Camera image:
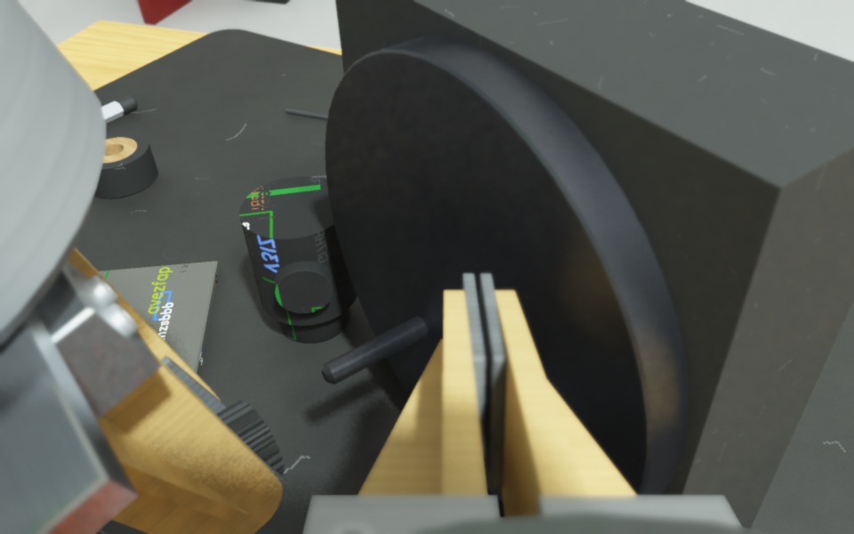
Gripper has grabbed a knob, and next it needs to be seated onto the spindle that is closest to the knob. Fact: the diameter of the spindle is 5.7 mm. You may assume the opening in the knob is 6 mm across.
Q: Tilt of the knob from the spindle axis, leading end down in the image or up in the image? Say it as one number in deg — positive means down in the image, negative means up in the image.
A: -3
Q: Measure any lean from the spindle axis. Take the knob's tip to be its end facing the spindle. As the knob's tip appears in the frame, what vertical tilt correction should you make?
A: Tip tilted down
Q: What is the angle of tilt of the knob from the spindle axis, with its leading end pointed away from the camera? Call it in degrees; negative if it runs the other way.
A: 8
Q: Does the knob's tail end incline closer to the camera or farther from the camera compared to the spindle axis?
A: Closer
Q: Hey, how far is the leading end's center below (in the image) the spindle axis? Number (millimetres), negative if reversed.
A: 5.8
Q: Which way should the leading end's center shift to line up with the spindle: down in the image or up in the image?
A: Up
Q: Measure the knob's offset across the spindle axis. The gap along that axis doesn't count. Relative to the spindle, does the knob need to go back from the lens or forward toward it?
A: Forward toward the lens, 7.4 mm.
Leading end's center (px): (260, 437)
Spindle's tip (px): (324, 376)
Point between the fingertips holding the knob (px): (228, 482)
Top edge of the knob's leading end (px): (240, 403)
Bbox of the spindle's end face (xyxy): [321, 370, 327, 382]
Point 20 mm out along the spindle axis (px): (250, 415)
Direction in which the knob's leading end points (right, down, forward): [0.73, -0.41, 0.54]
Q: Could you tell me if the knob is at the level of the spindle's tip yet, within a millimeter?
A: No
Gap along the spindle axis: 19.2 mm
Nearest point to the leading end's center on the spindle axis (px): (253, 413)
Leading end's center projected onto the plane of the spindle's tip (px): (328, 400)
